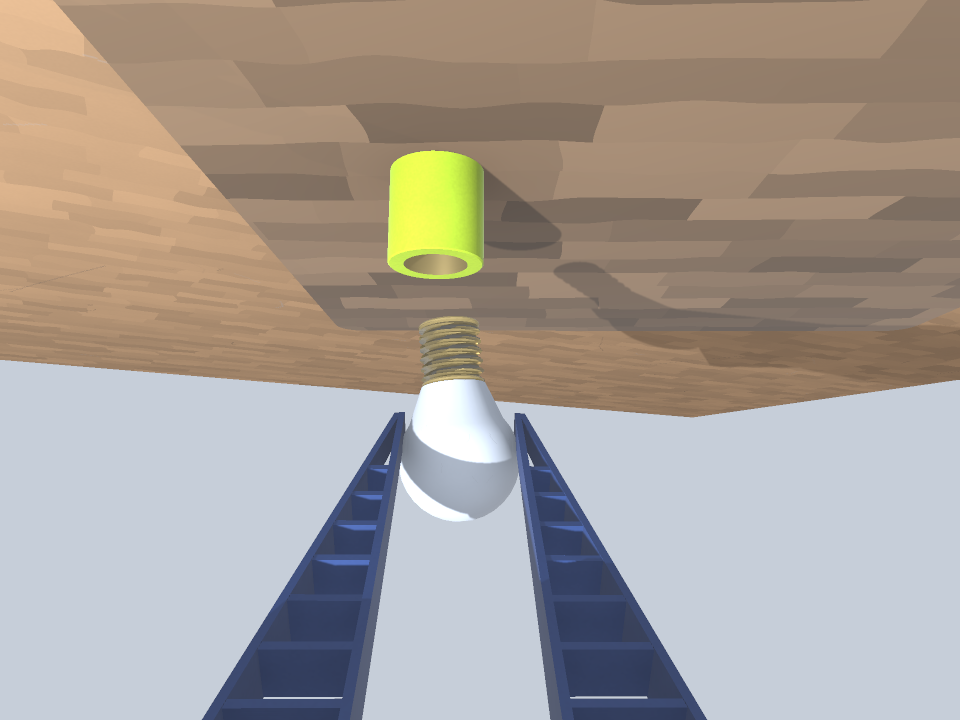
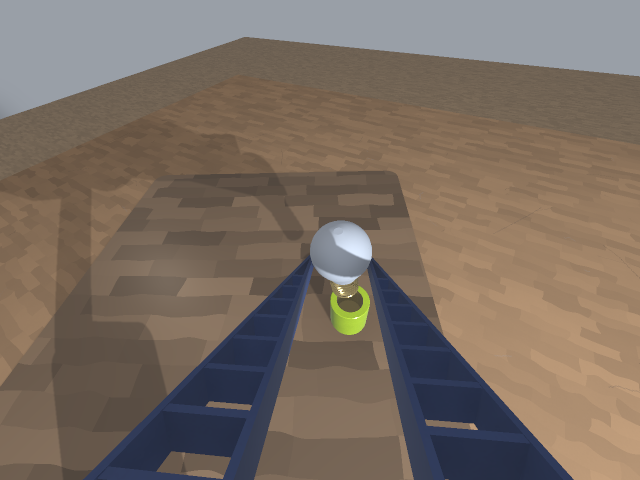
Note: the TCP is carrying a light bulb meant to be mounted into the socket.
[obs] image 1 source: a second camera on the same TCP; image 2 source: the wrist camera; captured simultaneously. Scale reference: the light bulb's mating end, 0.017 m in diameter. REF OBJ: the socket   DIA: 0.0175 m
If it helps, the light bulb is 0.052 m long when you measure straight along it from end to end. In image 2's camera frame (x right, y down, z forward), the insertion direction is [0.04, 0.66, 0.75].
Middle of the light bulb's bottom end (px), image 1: [448, 324]
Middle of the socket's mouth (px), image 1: [435, 264]
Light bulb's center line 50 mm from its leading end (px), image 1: [463, 513]
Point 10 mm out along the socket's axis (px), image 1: [435, 300]
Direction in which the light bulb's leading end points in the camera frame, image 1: [-0.08, -0.97, 0.22]
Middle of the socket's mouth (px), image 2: [349, 299]
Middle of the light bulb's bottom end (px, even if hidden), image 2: [344, 286]
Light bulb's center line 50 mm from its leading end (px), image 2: [338, 233]
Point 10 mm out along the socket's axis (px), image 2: [350, 292]
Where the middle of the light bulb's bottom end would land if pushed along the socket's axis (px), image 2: [344, 299]
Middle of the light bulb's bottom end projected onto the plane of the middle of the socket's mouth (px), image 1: [449, 265]
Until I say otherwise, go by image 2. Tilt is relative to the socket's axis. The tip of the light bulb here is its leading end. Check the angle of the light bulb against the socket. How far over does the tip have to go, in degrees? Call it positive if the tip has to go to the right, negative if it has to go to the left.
-5°
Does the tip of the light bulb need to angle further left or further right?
Further left
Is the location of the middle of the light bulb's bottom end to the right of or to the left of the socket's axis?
Left
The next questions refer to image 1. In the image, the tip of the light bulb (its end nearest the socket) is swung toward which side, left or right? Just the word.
left
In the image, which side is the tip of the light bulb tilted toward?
Left
